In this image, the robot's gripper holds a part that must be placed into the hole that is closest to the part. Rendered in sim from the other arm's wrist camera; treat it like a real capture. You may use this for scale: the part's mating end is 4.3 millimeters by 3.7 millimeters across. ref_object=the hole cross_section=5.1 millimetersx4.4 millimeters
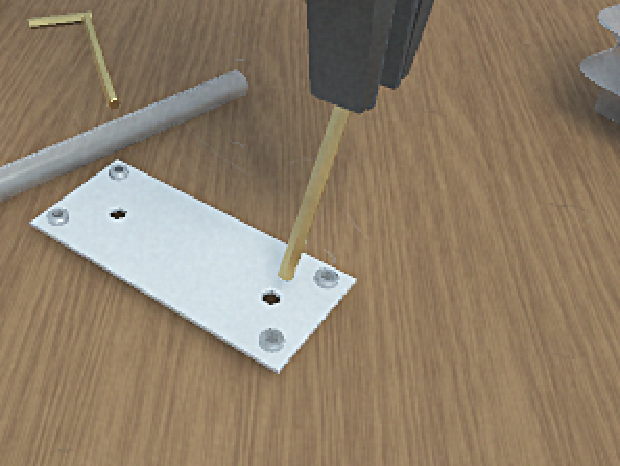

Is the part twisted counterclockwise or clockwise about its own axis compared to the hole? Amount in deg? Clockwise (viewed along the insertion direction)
Can't tell exactly from this view: somewhere between 42.0° clockwise and 4.0° clockwise. I'd look again from closer, or from another side.
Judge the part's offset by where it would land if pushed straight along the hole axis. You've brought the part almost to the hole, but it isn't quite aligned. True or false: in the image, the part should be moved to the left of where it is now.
True
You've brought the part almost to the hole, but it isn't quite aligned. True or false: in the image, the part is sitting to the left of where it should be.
False
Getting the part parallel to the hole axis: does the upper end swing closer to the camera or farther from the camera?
Closer
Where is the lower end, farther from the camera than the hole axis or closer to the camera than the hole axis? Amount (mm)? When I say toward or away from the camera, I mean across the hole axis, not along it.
Farther, 4.7 mm
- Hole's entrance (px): (271, 296)
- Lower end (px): (285, 277)
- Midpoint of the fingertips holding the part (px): (359, 89)
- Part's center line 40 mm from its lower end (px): (336, 128)
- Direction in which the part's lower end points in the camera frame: [-0.24, 0.90, 0.36]
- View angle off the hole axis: 43.1°
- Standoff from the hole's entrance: 2.3 mm
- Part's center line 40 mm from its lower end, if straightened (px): (300, 148)
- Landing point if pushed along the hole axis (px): (284, 283)
